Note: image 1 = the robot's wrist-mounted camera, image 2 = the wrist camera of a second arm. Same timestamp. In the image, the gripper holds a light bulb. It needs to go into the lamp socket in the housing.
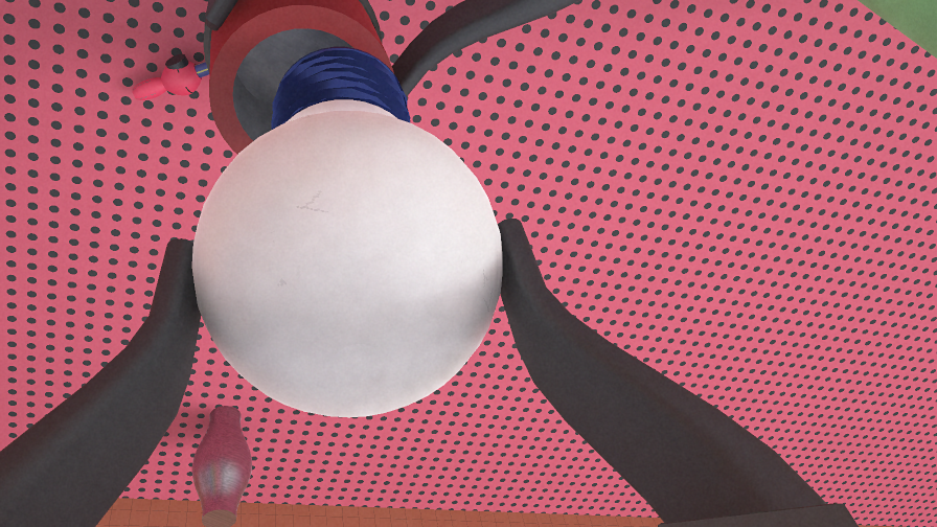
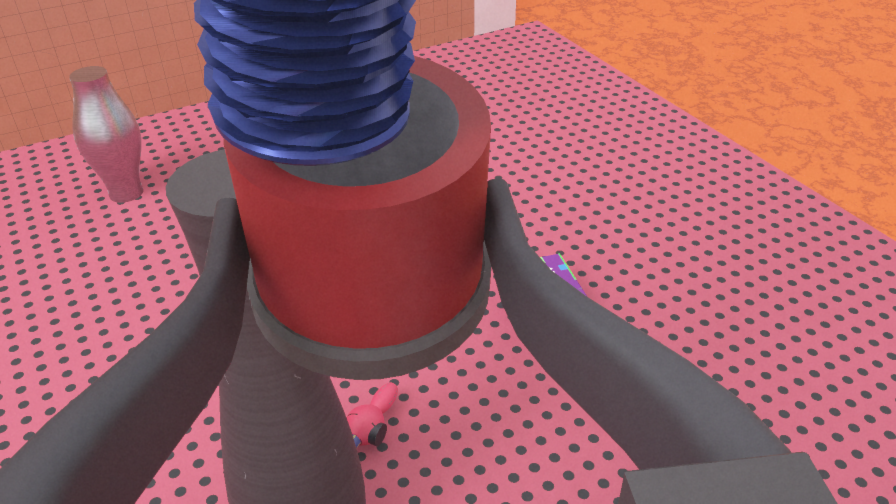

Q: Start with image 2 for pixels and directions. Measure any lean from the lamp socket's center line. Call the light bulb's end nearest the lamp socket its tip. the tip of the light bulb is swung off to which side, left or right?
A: left

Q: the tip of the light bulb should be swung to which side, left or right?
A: right

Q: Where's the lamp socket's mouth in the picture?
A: (358,120)

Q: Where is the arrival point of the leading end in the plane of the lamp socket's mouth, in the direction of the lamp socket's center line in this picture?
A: (316,137)

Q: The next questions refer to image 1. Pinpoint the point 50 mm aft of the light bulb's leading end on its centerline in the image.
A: (350,249)

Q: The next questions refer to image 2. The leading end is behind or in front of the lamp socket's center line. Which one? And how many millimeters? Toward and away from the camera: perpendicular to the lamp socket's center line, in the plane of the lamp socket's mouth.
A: in front, 2.9 mm

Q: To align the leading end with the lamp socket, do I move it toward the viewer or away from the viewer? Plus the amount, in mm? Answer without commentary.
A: away, 2.9 mm

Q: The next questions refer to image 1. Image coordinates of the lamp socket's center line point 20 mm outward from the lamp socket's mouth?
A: (314,140)

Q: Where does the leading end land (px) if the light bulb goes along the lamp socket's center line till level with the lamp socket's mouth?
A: (338,100)

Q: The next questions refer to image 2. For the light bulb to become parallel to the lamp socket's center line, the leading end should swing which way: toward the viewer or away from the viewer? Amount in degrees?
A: away, 4°

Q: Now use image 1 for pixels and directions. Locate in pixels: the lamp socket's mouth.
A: (305,97)

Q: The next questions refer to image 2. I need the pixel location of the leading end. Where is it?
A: (313,113)

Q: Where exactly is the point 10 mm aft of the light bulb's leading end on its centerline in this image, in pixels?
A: (308,42)

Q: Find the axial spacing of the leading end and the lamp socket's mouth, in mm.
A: 3.8 mm

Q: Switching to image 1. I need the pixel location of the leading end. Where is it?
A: (340,107)

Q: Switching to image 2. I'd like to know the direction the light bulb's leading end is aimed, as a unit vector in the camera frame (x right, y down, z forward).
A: [-0.06, 0.76, 0.65]
